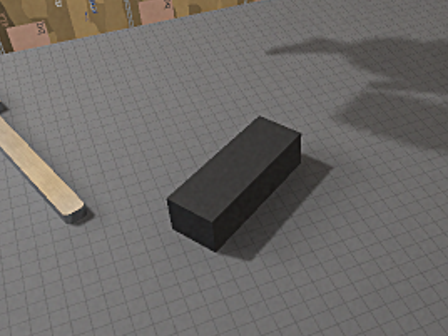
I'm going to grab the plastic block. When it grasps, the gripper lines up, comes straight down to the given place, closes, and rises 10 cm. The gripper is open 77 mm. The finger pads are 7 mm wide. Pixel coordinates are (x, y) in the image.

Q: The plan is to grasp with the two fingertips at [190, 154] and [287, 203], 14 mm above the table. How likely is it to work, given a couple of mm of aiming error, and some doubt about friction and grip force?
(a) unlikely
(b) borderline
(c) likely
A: c
